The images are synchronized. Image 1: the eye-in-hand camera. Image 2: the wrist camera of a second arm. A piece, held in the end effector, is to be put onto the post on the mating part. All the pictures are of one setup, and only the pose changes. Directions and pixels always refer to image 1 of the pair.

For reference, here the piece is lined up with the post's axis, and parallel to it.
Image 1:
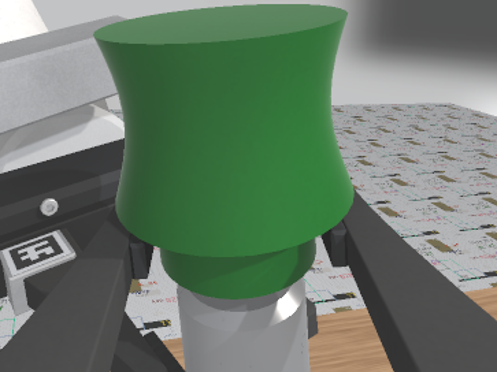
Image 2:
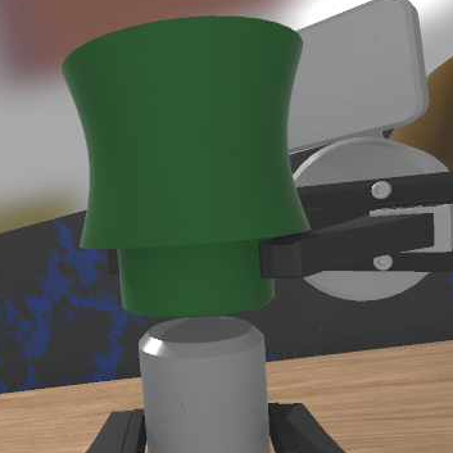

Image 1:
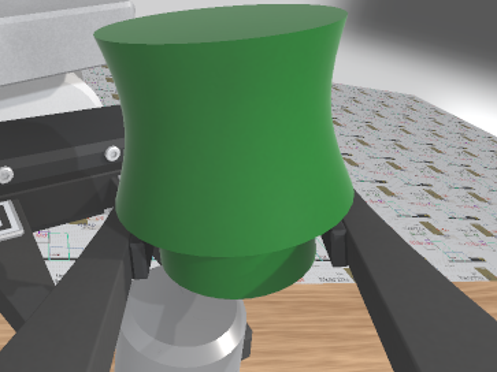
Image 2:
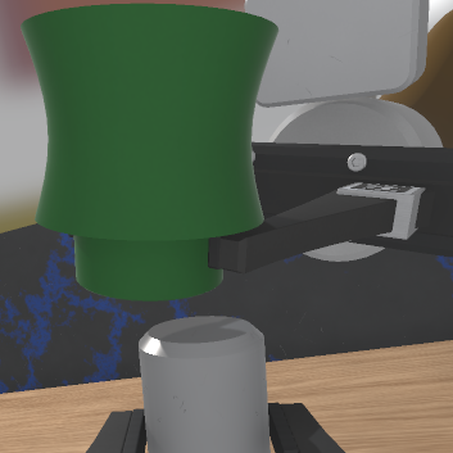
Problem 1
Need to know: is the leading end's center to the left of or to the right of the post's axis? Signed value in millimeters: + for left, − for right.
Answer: -9
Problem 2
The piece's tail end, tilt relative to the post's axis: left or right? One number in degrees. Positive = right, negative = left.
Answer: -11
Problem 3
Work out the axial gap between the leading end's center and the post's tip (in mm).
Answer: 10
